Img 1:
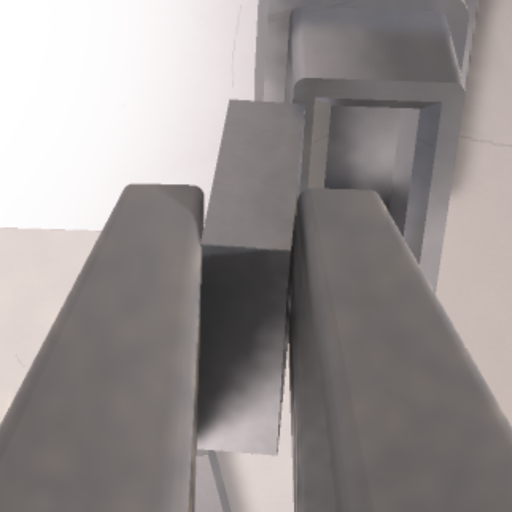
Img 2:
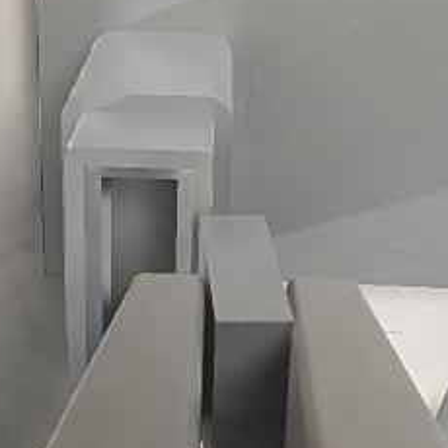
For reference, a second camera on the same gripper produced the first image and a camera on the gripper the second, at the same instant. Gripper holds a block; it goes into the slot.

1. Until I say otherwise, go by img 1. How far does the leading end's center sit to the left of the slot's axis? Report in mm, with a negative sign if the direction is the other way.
9
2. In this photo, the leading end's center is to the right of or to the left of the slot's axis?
Left
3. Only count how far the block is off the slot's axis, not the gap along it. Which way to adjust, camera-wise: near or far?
Far.
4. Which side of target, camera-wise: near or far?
Near.
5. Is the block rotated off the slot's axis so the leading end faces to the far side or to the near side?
Far side
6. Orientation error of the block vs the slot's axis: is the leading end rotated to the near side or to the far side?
Far side
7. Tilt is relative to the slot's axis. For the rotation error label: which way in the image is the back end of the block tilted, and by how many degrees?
Left, 4°
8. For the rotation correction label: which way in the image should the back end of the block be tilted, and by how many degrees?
Right, 4°
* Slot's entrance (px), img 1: [366, 215]
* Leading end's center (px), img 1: [262, 198]
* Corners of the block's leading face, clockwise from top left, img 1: [229, 98], [305, 103], [293, 290], [223, 285]
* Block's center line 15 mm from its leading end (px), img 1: [249, 291]
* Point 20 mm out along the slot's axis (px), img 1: [383, 354]
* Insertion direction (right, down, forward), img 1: [0.01, -0.60, 0.80]
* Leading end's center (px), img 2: [229, 301]
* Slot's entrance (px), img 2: [137, 278]
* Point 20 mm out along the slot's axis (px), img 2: [122, 363]
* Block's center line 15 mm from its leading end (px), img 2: [241, 372]
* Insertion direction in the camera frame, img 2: [0.01, -0.44, 0.90]
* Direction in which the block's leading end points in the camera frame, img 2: [-0.07, -0.48, 0.87]
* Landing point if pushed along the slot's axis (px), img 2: [229, 298]
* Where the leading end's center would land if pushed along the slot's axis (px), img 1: [262, 193]
